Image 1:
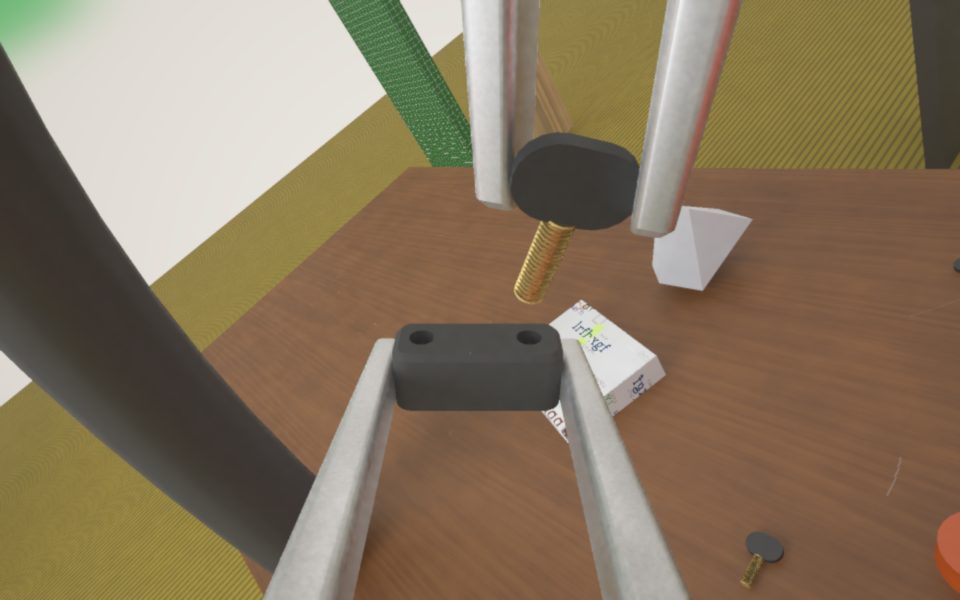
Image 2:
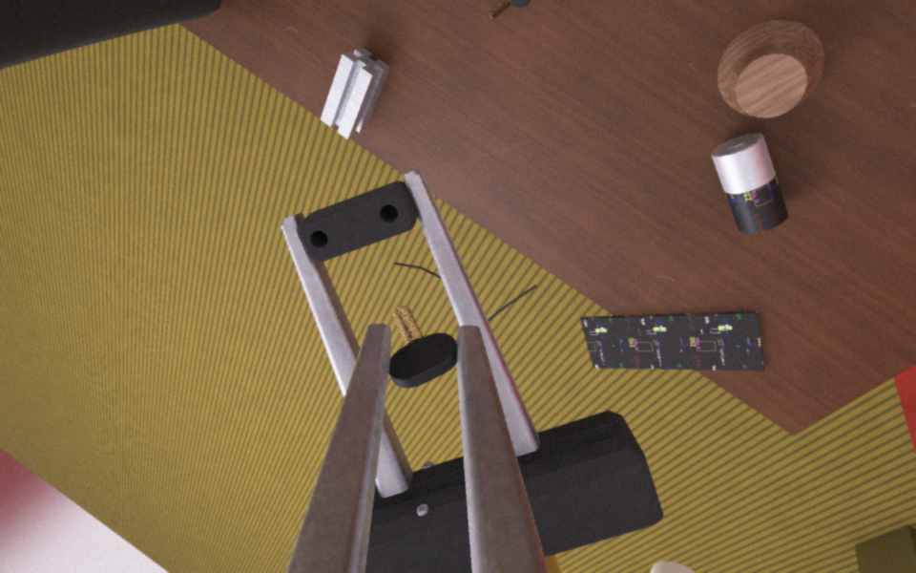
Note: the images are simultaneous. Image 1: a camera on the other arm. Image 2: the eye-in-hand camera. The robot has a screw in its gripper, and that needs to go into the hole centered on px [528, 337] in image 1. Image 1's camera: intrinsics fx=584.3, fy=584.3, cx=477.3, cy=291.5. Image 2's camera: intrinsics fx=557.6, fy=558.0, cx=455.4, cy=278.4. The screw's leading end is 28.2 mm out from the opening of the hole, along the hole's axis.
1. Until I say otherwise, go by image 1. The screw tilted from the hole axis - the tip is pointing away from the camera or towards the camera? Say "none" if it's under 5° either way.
away
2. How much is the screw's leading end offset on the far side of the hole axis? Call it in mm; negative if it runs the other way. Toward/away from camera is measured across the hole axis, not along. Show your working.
Image 1: tip at [528, 293], hole at [528, 337]
Image 2: tip at [401, 313], hole at [388, 213]
Let g be the gap along the axis, d the offset away from image 1's camera, and s the offset to the right in image 1
s ≈ -0.6 mm
In image 1 it looks 8.1 mm out along the axis: 0.83 g + 0.57 d = 8.1
In image 2 it looks 26.6 mm out along the axis: 0.23 g - 0.73 d - 0.64 s = 26.6
Solving: g = 28.3 mm, d = -27.0 mm
Answer: -27.0
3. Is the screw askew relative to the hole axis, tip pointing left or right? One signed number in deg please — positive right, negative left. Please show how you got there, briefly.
Tip at [528, 293]
30 mm back along its center line: [586, 158]
If it were straight, that would be at [536, 131]
The difference has a component of 50.1 px right
At about 6.48 px/mm, that's 50.1 / 6.48 = 7.7 mm
Its rear end leans asin(7.7 / 30) = 15° that way, so its tip points left
Answer: -15
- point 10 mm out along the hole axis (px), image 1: [530, 303]
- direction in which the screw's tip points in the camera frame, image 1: [-0.23, 0.68, 0.70]
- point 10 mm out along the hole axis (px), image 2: [385, 219]
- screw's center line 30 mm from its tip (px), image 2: [428, 369]
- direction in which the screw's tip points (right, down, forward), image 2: [-0.32, -0.46, 0.83]
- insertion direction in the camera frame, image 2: [-0.01, -0.32, 0.95]
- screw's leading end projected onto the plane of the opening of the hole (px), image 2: [407, 284]
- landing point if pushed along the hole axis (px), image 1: [522, 409]
